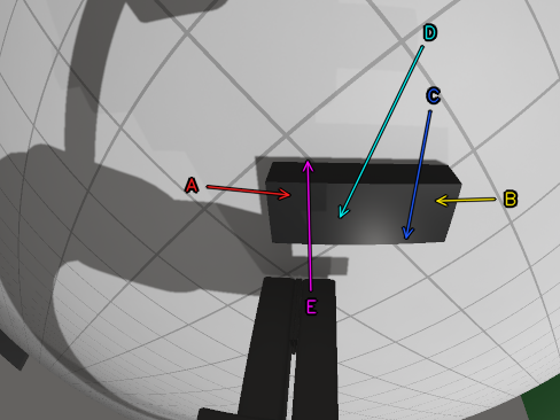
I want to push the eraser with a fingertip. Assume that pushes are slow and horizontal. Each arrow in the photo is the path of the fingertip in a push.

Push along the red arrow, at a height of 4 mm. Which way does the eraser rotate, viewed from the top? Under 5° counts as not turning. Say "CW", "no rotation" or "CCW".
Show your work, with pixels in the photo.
The push goes from (207, 186) to (288, 195).
In the photo, it goes mostly right.
The center of mass is at (362, 204).
The push's line passes through the center of mass.
Pushing right, through the center of mass, slides it with almost no turn.
Answer: no rotation
